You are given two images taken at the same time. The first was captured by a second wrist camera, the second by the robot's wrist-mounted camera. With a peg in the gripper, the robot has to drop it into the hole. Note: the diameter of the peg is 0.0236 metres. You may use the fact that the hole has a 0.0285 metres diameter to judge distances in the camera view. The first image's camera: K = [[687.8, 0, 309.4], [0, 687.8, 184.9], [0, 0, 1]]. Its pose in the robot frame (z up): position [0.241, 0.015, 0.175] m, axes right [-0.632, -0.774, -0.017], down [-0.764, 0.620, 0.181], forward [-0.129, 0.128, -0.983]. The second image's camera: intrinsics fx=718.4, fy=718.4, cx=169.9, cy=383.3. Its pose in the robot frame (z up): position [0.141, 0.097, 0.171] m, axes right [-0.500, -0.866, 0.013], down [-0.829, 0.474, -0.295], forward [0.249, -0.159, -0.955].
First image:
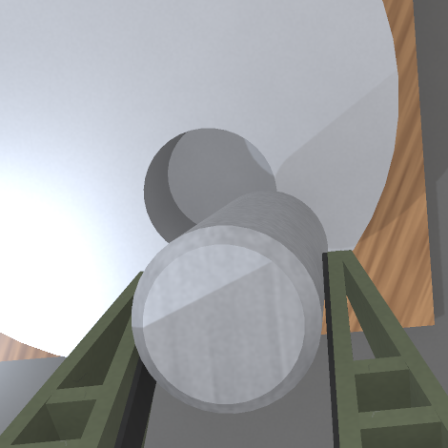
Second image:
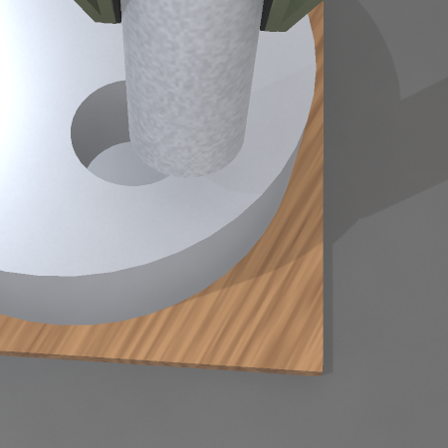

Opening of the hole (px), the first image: (210, 194)
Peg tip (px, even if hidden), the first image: (268, 249)
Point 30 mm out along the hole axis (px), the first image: (182, 228)
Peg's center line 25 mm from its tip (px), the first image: (252, 275)
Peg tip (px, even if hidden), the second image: (186, 138)
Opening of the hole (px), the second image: (133, 131)
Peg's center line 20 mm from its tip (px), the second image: (189, 60)
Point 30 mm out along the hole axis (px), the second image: (127, 30)
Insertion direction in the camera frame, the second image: [-0.01, 0.30, 0.96]
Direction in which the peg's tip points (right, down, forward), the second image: [-0.01, 0.39, 0.92]
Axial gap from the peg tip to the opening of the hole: 12 mm
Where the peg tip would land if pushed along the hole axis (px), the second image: (184, 171)
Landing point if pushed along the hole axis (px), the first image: (272, 233)
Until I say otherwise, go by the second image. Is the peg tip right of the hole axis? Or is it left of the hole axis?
Right
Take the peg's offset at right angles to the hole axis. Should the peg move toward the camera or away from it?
away
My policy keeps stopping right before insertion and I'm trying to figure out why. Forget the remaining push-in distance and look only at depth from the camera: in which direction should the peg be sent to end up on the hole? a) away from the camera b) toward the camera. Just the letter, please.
a
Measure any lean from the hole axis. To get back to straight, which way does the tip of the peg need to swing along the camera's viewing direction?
Away from the camera
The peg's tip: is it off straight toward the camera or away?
Toward, by 6°.
